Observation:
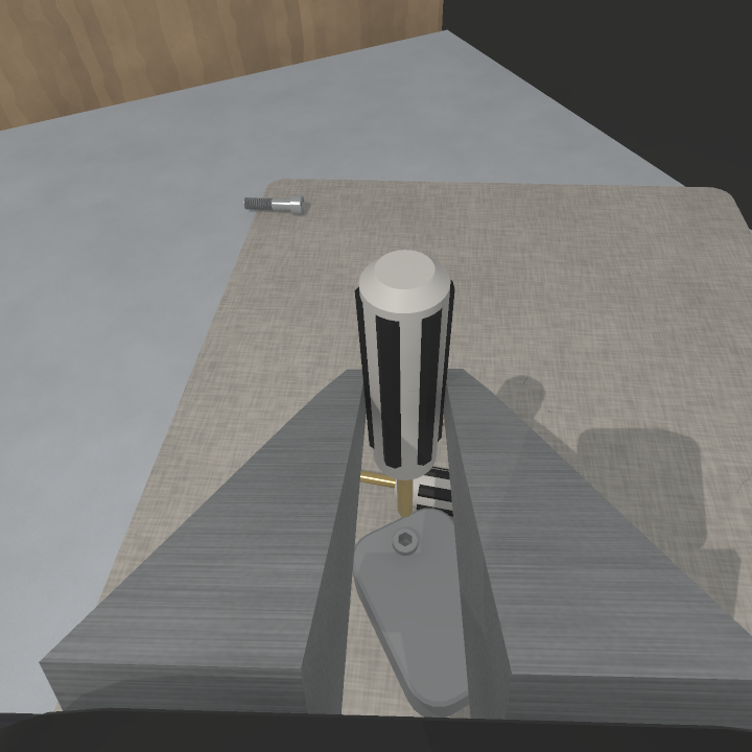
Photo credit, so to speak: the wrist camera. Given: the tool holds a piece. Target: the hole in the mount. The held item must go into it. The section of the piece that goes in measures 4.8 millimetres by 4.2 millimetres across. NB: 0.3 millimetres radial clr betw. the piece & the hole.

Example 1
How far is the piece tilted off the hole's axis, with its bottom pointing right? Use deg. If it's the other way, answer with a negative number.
0
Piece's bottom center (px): [405, 511]
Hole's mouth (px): [405, 539]
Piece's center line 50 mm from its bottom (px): [404, 422]
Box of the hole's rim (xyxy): [398, 532, 411, 546]
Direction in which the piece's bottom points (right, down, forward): [0.04, 0.62, 0.78]

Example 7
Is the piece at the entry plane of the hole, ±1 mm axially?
No
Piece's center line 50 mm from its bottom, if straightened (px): [405, 422]
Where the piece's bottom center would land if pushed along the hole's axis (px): [404, 538]
